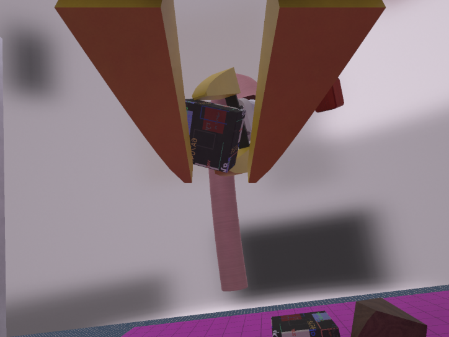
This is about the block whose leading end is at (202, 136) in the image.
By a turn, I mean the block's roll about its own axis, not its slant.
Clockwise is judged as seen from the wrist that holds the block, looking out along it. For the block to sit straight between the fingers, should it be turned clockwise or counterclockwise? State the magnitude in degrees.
Clockwise, 27 degrees
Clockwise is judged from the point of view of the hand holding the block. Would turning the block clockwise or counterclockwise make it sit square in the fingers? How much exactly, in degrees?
Clockwise, 27 degrees
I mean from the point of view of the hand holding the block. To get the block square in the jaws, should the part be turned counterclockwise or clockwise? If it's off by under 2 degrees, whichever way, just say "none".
Clockwise
